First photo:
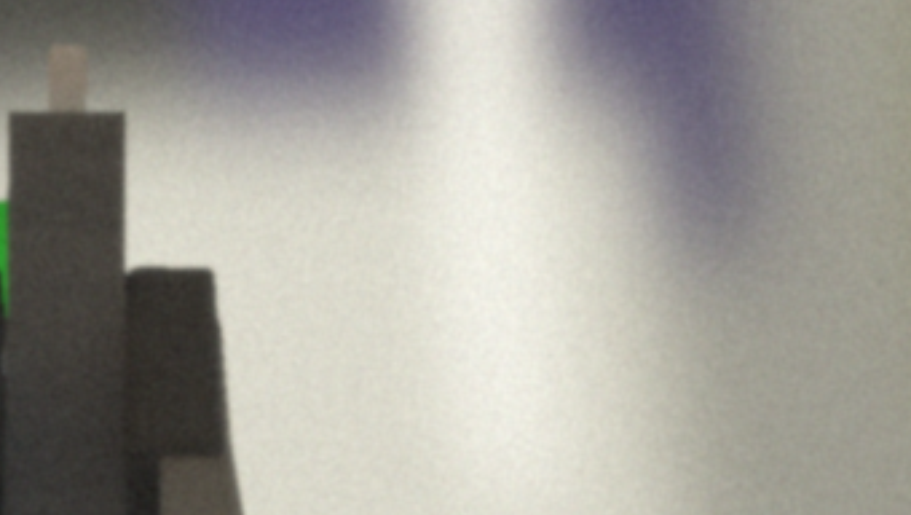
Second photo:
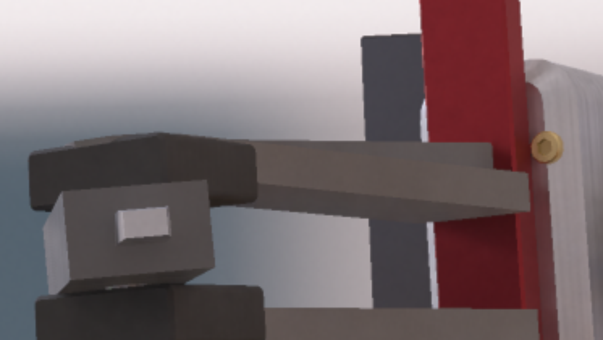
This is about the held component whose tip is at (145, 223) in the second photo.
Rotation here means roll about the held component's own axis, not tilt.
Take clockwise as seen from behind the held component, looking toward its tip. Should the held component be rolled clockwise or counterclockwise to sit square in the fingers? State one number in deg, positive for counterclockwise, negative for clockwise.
3
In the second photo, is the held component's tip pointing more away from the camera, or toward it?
Toward
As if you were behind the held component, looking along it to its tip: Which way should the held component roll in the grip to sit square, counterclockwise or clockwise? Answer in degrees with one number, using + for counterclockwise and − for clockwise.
3
